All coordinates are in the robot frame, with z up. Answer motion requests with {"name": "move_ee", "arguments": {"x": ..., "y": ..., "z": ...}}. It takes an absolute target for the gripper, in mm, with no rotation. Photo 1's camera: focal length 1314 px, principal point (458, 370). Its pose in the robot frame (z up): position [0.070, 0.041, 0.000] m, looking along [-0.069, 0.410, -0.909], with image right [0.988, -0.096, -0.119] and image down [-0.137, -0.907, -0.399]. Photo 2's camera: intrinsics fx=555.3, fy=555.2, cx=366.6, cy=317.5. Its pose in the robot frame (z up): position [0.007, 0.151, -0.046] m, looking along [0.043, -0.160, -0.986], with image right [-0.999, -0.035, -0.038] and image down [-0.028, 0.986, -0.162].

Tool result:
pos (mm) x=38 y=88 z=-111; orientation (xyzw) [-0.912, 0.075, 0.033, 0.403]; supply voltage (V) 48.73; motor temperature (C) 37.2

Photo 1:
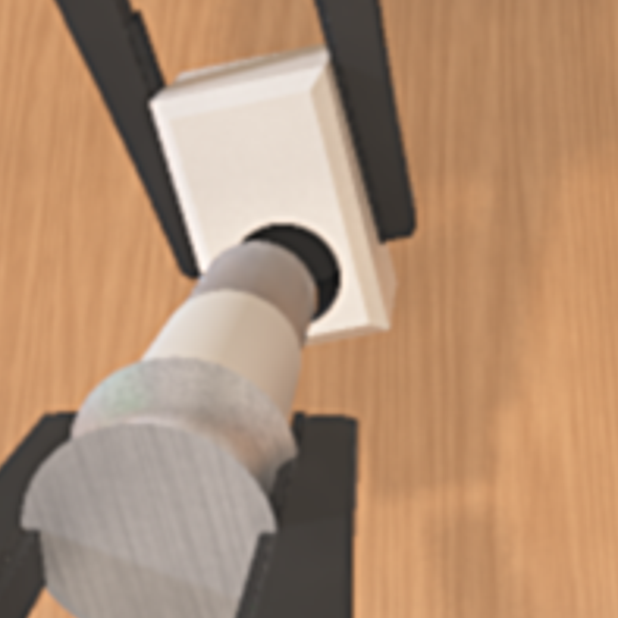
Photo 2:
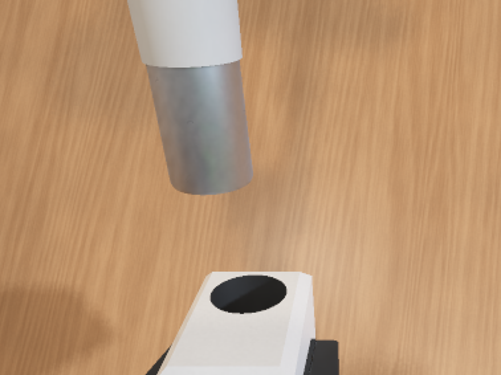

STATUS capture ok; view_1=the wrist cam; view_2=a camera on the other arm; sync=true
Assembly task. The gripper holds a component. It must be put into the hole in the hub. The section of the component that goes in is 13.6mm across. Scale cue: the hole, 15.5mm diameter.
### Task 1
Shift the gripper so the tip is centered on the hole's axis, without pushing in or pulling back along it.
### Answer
{"name": "move_ee", "arguments": {"x": 36, "y": 84, "z": -116}}
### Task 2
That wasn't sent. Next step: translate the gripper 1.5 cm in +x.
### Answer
{"name": "move_ee", "arguments": {"x": 53, "y": 88, "z": -111}}
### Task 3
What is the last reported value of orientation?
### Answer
[-0.912, 0.075, 0.033, 0.403]
